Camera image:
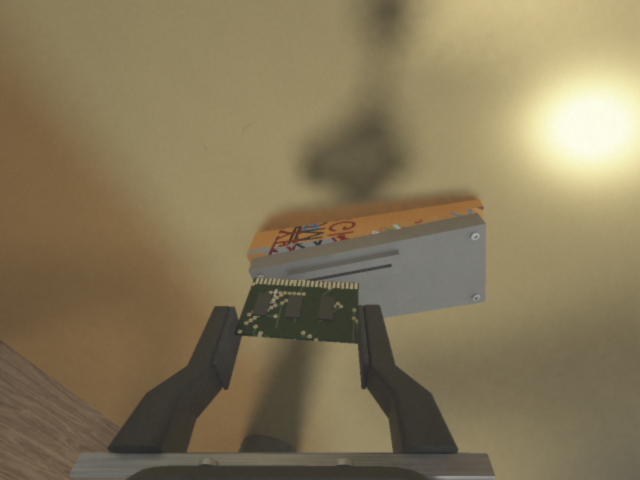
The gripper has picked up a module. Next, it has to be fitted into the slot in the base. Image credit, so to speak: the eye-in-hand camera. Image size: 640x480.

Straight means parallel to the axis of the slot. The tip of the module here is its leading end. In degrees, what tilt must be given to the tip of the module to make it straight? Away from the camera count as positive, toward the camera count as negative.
+8°
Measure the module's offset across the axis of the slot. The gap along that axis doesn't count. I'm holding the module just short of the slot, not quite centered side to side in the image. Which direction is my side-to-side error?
Leftward.
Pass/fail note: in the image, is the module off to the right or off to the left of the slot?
Off to the left
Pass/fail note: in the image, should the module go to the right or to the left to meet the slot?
To the right
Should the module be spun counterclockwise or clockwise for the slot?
Counterclockwise
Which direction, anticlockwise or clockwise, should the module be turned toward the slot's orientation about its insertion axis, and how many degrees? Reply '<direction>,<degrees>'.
anticlockwise,13
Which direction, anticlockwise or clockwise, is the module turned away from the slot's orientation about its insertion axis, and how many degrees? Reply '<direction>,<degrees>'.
clockwise,13
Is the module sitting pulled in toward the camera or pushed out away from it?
Pulled in toward the camera, 9 mm.
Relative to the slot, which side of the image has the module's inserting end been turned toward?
Right
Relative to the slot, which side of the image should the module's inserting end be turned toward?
Left
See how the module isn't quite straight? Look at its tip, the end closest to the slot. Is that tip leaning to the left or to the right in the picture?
Right
